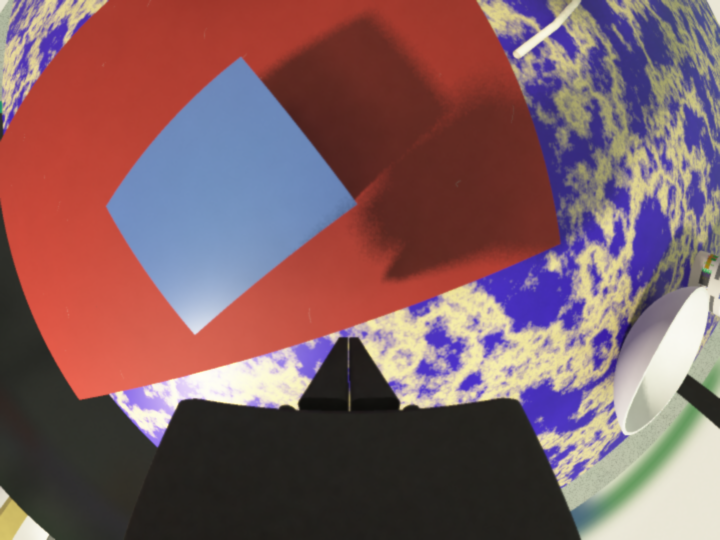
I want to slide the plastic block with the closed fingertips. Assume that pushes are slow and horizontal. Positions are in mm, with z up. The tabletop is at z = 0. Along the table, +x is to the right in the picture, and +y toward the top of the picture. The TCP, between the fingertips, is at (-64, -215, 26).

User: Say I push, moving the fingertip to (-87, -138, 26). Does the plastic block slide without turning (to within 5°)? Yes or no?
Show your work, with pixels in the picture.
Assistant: The push goes from (348, 340) to (285, 153).
In the picture, it goes mostly up.
The center of mass is at (235, 198).
The push's line passes right of the center of mass.
Pushing up, right of the center of mass, turns it counterclockwise.
Answer: No
